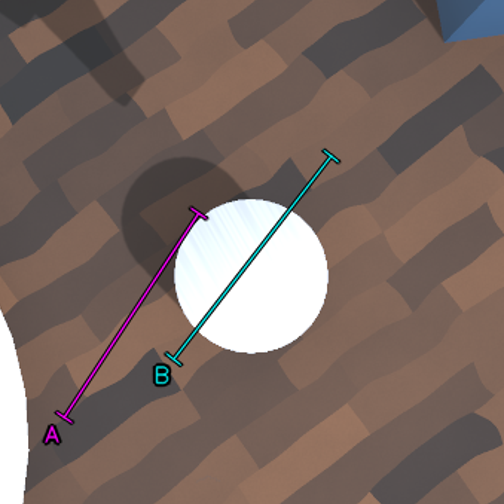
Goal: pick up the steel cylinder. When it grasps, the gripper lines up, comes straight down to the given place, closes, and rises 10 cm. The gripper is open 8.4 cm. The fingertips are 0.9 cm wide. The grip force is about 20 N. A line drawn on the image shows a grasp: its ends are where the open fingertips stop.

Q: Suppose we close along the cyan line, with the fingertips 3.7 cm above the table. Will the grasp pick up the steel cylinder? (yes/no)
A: yes
